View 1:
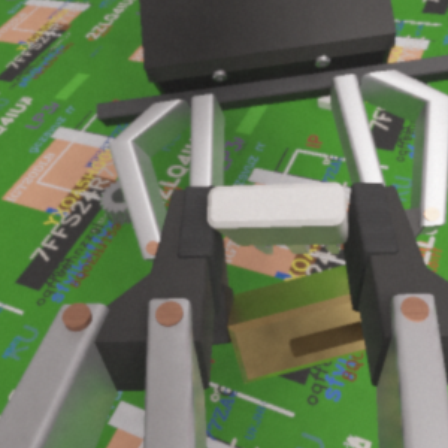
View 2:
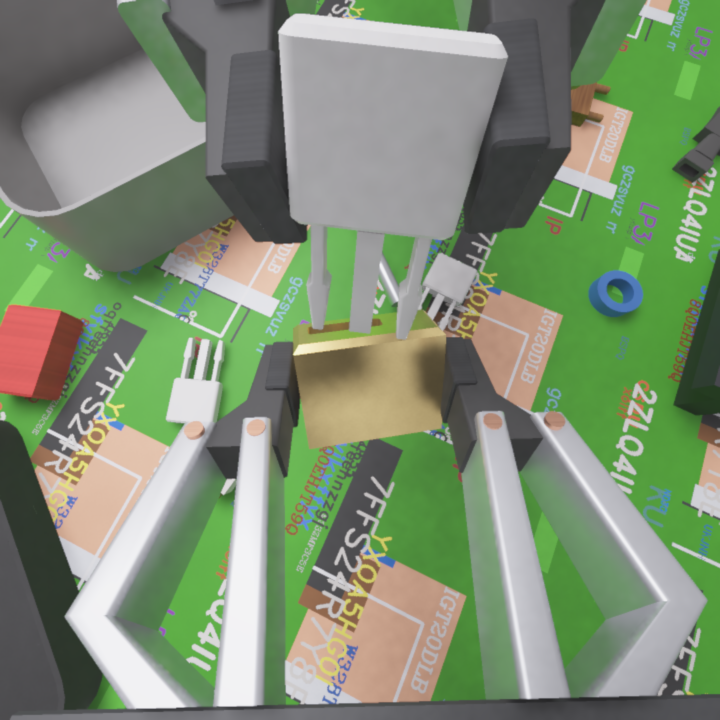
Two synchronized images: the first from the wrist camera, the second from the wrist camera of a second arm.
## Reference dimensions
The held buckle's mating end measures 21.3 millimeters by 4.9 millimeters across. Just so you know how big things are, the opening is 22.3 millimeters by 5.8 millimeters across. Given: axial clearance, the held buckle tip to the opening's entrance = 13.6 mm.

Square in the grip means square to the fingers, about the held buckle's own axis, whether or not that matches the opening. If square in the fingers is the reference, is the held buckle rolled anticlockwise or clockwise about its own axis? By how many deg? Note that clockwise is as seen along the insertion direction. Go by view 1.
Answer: 2 degrees clockwise

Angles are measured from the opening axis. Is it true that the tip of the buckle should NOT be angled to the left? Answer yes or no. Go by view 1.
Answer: no

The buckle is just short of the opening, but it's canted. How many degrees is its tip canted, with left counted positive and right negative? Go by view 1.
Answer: -3°

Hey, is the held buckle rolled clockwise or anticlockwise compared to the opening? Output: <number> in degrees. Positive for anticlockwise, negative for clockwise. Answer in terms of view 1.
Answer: -14

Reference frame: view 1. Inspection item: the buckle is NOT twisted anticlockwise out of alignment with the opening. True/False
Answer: True

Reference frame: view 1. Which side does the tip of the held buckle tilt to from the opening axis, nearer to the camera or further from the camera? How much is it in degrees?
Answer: 22 degrees further

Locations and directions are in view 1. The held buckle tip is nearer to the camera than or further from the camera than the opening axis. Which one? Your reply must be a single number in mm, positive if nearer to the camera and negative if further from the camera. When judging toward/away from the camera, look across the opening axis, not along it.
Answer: +31.8

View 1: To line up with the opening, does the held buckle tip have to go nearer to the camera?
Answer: No

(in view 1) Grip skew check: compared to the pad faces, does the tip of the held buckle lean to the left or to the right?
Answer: Right
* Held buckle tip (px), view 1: [301, 245]
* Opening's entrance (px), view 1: [327, 339]
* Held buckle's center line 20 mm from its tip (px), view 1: [292, 231]
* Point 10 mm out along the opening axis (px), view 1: [331, 352]
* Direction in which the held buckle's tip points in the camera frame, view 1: [0.18, 0.24, 0.95]
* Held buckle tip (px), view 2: [360, 325]
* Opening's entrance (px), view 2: [344, 326]
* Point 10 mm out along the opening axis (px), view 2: [341, 294]
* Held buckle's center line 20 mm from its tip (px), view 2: [370, 239]
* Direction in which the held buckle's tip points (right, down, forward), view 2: [-0.07, 0.65, 0.75]
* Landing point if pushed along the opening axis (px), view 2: [364, 381]
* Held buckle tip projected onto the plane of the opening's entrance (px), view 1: [298, 236]

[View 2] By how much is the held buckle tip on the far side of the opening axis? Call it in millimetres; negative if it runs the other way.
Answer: -31.6

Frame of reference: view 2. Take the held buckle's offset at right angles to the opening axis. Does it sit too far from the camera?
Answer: No.

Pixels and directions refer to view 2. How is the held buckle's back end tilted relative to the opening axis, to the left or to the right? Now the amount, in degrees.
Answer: 7 degrees right
